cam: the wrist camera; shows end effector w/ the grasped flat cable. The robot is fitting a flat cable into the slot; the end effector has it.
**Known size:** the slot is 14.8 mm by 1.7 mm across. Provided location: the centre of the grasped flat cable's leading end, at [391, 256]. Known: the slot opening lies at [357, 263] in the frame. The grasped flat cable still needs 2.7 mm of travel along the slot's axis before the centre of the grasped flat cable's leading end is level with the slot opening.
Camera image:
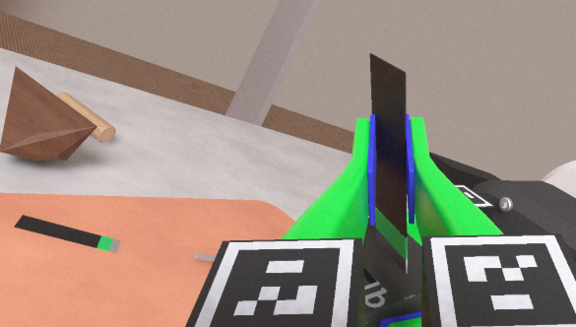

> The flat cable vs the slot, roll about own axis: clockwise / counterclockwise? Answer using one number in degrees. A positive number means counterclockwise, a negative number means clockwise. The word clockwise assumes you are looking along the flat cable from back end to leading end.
-3

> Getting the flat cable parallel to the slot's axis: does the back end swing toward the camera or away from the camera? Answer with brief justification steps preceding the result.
If it were straight, the flat cable would be seen about 54° from end-on
It's seen about 50° from end-on
Its back end leans 54 - 50 = 4° toward the camera, so its leading end points away from the camera
Answer: Away

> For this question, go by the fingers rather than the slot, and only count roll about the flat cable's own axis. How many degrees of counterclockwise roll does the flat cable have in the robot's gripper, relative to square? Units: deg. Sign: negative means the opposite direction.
30

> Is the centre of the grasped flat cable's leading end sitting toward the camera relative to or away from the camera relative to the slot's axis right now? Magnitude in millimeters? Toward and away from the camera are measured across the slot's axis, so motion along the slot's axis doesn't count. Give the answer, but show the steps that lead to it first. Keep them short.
Leading end at [391, 256], slot at [357, 263]
Gap along the axis ≈ 2.7 mm
Pushed straight in, it lands at [389, 265]
Its miss has a component of 1.2 px away from the camera
Scale that way ≈ 2.62 px/mm
Offset = 1.2 / 2.62 = 0.5 mm
Answer: Away, 0.5 mm

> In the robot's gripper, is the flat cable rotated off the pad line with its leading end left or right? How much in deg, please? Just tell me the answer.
0°
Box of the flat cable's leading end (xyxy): [376, 240, 407, 273]
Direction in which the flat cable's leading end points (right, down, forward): [0.02, 0.92, 0.40]
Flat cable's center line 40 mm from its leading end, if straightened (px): [410, 97]
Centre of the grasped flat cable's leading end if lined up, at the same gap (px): [358, 253]
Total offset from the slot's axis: 7.7 mm
